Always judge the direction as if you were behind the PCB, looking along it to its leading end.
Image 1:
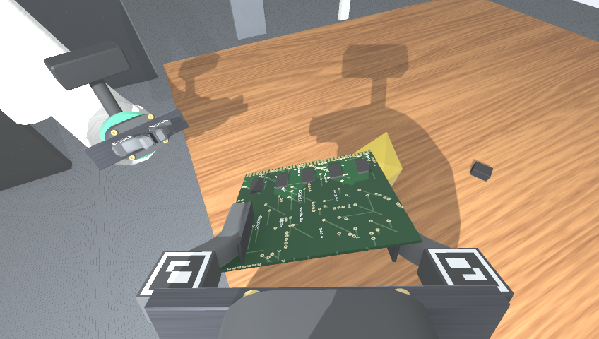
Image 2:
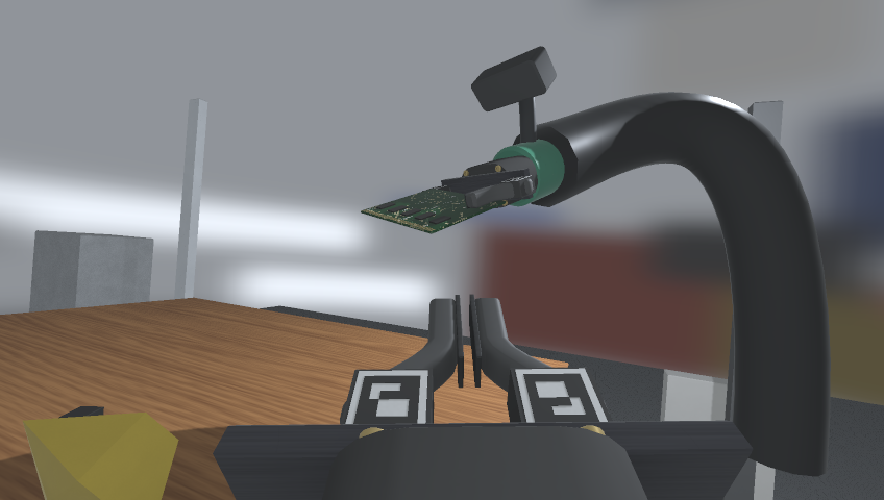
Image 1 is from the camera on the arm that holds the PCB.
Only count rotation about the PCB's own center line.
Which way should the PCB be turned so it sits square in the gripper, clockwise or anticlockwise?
clockwise

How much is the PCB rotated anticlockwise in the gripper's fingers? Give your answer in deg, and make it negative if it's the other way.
11
